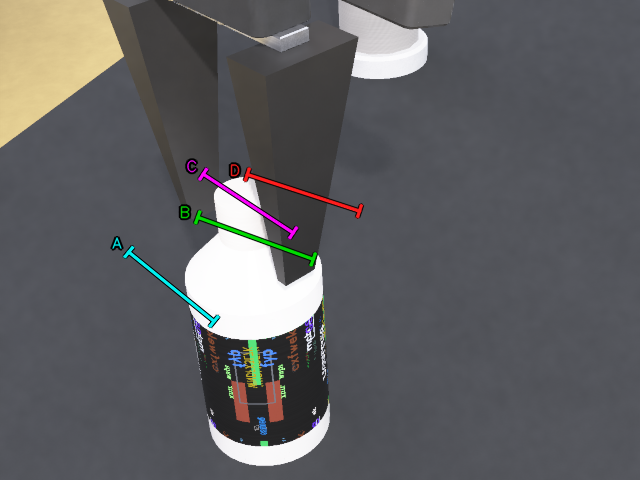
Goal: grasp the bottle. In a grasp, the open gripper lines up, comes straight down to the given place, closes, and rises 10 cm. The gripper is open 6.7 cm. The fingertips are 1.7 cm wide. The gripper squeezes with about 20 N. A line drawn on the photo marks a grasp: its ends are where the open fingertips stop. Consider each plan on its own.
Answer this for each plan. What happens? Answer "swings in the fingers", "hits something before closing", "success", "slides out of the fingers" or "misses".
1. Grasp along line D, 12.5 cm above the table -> misses
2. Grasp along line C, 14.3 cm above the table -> success
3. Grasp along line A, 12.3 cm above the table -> misses
